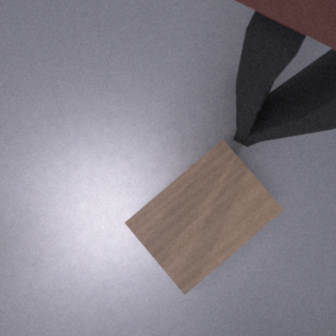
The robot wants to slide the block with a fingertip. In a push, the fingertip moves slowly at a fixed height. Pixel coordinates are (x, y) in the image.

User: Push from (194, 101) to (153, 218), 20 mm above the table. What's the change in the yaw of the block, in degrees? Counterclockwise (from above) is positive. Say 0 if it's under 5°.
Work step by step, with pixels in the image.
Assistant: In the image, it goes mostly down.
The center of mass is at (201, 215).
The push's line passes left of the center of mass.
Pushing down, left of the center of mass, turns it counterclockwise.
Answer: 21
